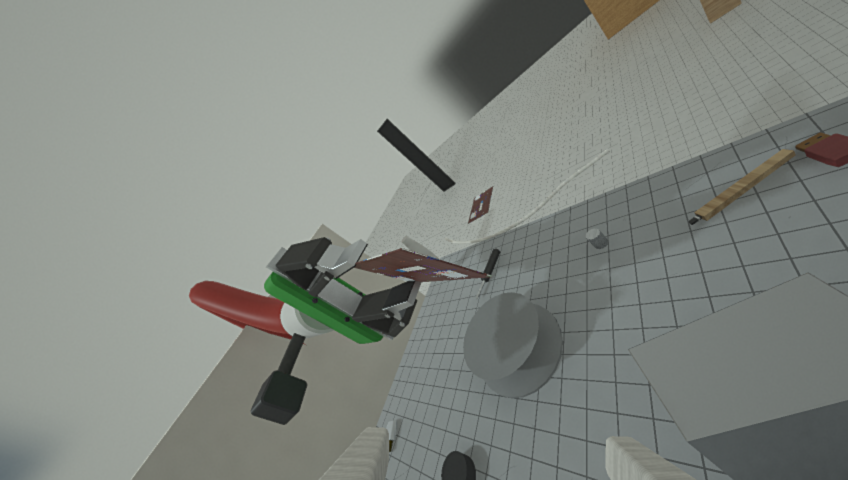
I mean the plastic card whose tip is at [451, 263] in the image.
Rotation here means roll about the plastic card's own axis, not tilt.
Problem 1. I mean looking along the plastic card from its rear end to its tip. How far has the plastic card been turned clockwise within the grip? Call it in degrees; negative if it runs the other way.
19.3

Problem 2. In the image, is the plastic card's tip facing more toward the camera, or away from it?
Toward

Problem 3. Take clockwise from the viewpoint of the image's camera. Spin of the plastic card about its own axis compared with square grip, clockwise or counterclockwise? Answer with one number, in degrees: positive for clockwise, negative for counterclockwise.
-19.3

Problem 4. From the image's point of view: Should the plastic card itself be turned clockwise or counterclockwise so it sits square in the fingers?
Clockwise

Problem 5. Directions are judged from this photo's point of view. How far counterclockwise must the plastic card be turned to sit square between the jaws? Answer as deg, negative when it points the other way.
-19.3
